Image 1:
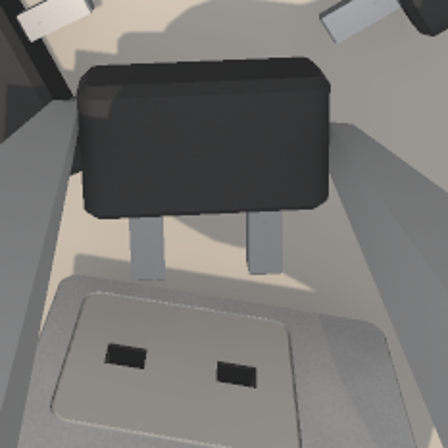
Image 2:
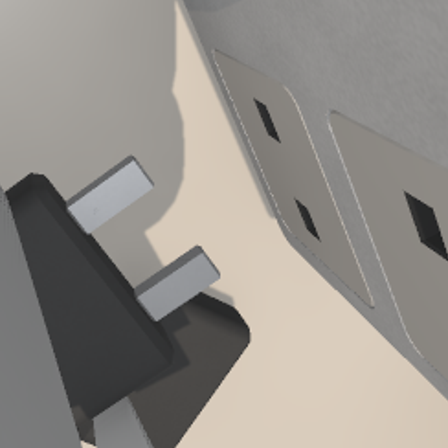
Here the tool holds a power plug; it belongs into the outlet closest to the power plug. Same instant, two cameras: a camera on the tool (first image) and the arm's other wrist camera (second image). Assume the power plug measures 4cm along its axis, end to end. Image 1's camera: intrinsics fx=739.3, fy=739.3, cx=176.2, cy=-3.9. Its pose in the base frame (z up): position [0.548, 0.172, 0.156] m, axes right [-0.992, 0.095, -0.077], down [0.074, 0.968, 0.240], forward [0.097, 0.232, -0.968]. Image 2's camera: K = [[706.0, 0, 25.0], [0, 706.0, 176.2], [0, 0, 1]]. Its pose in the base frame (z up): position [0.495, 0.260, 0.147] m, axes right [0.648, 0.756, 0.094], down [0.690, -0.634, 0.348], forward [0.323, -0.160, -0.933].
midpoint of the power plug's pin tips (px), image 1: (206, 272)
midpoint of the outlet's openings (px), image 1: (181, 365)
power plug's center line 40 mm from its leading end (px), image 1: (201, 73)
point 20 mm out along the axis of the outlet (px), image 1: (194, 277)
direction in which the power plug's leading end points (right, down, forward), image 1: [0.03, 0.97, 0.23]
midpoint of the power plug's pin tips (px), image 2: (177, 215)
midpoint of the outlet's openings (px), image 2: (287, 171)
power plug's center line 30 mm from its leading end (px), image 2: (46, 307)
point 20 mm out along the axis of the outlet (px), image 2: (188, 222)
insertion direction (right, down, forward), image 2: [0.88, -0.46, -0.08]
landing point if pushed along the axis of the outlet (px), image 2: (283, 161)
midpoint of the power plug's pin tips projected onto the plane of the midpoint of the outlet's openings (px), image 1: (191, 366)
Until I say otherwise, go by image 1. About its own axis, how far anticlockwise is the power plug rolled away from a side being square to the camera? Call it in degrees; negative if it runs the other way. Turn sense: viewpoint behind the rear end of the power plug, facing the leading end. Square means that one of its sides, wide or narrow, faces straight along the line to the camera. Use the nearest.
4
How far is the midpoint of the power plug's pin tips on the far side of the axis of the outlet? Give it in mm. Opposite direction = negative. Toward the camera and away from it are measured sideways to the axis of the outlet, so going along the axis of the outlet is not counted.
0.3
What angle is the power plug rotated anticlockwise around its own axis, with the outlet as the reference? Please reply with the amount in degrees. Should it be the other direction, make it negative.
7
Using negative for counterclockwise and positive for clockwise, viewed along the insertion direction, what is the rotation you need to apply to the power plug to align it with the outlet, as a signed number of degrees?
+7°
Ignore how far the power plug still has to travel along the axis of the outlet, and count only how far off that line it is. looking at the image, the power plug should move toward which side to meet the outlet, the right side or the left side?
the left side
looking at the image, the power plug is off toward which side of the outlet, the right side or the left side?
the right side
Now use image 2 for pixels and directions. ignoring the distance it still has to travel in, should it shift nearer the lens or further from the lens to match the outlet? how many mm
further from the lens, 0.8 mm
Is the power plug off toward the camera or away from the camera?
toward the camera
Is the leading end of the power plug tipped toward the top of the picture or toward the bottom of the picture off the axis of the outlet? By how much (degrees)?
up, 8 deg
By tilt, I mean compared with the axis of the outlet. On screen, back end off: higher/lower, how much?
Lower, 8°
